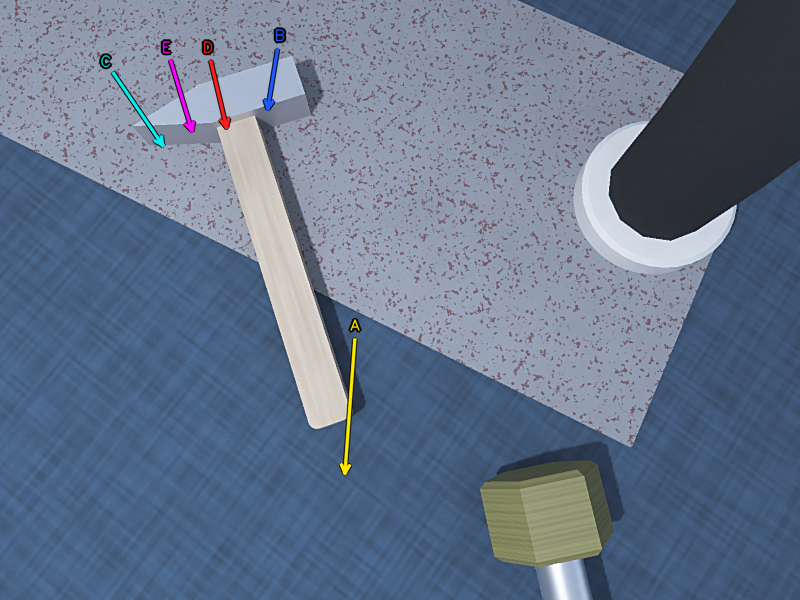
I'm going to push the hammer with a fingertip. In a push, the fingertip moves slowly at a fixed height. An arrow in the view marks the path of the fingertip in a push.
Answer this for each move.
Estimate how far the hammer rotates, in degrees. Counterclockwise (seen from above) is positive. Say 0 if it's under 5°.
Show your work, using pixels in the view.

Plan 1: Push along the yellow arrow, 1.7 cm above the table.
Center of mass: [242, 123]
Path: [354, 339] to [344, 473]
Looking along the push, its line passes 7.7 cm left of the center of mass.
The fingertip meets that side 68° from head-on, so it slides along it, and the force ends up near the center of mass.
Answer: 0
